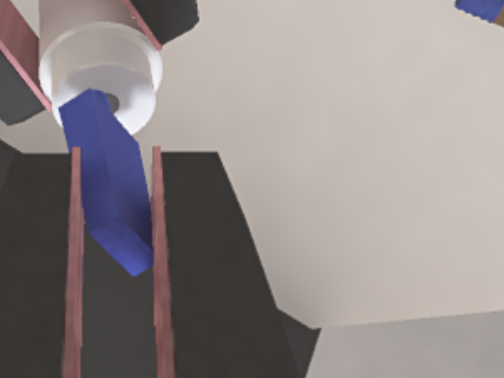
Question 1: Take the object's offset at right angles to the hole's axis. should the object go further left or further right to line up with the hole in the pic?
further right

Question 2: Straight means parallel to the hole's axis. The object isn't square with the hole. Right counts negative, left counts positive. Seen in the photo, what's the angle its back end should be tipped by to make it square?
5°

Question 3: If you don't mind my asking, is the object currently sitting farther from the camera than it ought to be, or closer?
closer

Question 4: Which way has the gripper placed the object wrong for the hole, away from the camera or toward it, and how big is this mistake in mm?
Toward the camera, 1 mm.

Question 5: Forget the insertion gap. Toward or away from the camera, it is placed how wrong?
Too much toward the camera

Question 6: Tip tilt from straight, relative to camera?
2° away from the camera.
